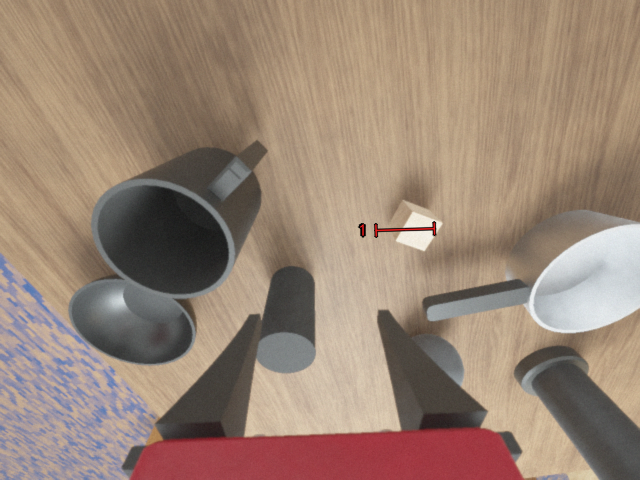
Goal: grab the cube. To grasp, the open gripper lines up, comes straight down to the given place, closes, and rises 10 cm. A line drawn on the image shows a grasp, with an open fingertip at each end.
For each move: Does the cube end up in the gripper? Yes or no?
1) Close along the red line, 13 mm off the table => Yes
